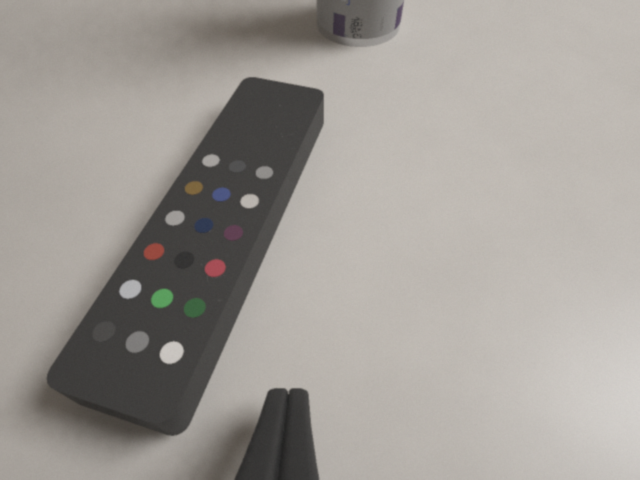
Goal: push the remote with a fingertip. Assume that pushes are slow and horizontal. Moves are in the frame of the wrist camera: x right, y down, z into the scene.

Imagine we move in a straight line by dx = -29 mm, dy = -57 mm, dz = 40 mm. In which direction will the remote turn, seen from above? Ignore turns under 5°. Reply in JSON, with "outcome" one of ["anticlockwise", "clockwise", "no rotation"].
{"outcome": "clockwise"}

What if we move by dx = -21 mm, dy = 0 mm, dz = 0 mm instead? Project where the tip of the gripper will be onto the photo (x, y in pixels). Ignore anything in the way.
(220, 394)

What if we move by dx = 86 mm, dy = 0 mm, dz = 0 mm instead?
(570, 394)
